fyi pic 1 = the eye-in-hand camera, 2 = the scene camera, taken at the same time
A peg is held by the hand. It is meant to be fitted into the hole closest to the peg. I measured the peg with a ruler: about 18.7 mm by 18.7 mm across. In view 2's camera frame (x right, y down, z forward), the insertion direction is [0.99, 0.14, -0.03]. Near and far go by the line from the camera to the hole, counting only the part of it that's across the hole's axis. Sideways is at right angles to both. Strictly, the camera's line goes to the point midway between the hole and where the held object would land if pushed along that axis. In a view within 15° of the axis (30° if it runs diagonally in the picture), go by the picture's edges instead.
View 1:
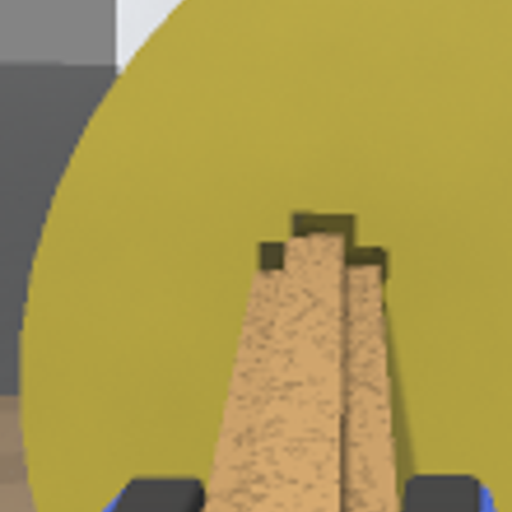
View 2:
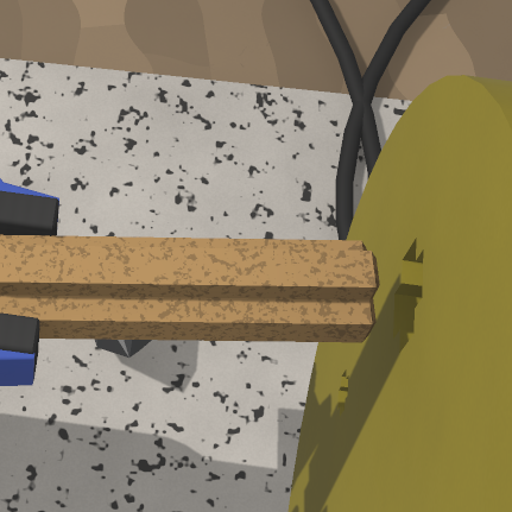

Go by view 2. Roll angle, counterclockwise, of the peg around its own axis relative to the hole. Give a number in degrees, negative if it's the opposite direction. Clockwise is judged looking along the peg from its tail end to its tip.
3
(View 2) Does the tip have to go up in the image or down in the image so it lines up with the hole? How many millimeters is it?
0.3 mm up
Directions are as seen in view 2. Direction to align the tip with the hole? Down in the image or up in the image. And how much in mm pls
0.3 mm up
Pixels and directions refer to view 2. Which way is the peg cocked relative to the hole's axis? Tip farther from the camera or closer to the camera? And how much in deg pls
4° farther
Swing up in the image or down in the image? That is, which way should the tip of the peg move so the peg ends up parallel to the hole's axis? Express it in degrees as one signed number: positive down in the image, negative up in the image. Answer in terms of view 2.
7
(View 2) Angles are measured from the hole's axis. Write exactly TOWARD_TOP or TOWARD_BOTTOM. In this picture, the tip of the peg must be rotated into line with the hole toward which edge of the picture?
TOWARD_BOTTOM
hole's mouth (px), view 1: (322, 275)
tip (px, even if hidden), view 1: (318, 290)
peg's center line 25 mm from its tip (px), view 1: (313, 363)
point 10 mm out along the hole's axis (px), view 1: (312, 299)
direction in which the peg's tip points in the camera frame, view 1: [-0.13, -0.25, 0.96]
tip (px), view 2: (367, 291)
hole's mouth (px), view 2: (407, 295)
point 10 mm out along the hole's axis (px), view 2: (357, 288)
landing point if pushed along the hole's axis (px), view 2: (408, 297)
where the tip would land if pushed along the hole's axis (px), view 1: (326, 271)
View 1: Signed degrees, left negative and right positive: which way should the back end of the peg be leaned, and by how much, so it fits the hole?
-7°
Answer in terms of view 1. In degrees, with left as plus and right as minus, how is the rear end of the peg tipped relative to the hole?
-7°
